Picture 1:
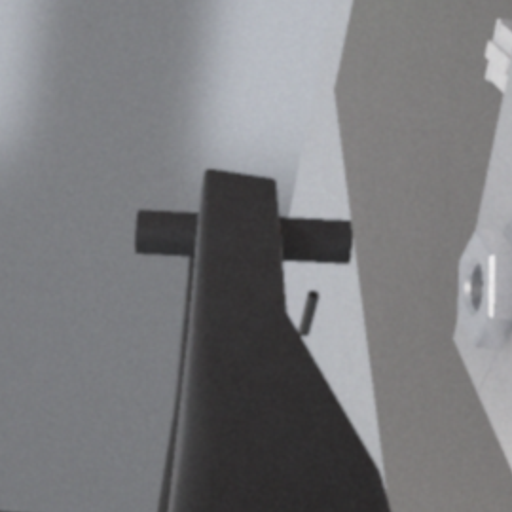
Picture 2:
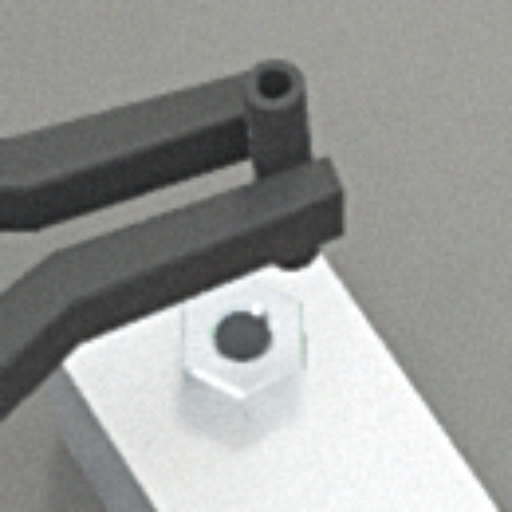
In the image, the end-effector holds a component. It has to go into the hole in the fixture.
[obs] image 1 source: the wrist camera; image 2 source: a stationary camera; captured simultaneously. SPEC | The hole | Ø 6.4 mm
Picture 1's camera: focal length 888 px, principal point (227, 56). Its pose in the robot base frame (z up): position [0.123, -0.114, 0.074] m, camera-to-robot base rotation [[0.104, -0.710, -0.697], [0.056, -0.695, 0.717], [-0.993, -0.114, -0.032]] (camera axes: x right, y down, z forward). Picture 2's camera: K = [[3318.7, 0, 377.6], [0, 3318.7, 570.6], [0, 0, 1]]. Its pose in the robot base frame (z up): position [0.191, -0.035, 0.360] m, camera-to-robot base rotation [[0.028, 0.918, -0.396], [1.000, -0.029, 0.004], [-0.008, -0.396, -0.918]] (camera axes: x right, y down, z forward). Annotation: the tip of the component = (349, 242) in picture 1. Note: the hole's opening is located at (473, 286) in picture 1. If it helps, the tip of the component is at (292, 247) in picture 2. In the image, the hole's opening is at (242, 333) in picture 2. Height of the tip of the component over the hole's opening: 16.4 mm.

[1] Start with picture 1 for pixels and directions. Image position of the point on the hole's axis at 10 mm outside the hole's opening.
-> (400, 278)
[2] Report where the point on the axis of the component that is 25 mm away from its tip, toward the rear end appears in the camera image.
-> (171, 233)
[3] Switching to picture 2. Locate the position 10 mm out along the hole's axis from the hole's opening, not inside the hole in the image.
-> (237, 290)
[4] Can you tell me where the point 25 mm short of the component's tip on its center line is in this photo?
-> (277, 112)
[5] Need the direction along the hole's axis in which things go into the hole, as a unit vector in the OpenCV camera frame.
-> [0.01, 0.40, 0.92]
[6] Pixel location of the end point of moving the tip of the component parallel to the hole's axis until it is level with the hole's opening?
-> (296, 318)
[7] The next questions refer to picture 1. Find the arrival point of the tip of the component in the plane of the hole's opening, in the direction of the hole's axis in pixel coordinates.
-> (463, 254)
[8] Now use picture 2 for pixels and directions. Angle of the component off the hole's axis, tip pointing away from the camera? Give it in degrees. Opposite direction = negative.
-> -4
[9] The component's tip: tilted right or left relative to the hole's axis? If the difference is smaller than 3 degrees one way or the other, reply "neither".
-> neither
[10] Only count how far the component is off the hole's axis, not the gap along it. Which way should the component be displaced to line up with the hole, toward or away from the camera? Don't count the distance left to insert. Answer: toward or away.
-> toward
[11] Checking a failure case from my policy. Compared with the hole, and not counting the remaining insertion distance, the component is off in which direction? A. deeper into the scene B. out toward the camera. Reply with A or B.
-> A
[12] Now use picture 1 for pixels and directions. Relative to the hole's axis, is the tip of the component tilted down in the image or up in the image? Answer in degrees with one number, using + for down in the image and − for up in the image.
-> -3
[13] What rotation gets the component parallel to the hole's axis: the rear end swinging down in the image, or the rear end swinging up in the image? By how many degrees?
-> Up, 3 degrees
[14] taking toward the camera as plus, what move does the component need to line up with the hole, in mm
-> +4.7 mm
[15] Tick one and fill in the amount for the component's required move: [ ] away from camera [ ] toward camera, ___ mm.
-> Toward camera, 4.7 mm
